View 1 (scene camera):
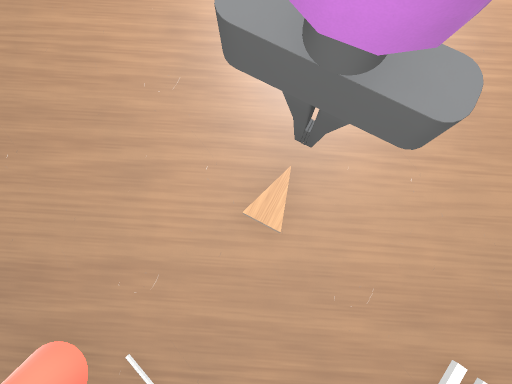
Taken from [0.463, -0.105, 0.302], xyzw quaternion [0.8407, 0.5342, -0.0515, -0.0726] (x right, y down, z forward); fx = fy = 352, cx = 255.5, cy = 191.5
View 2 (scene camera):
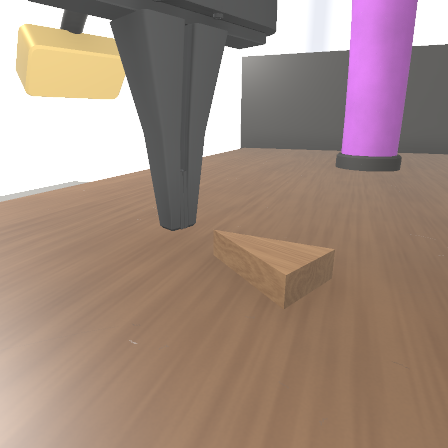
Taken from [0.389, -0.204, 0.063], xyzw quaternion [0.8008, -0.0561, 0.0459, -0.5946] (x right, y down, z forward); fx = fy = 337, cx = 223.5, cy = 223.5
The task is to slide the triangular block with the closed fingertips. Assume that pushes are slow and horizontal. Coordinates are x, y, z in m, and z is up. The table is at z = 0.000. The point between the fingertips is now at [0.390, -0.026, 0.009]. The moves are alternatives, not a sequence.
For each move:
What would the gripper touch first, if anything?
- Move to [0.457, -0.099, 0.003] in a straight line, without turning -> The triangular block
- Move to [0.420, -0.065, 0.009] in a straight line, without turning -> The triangular block
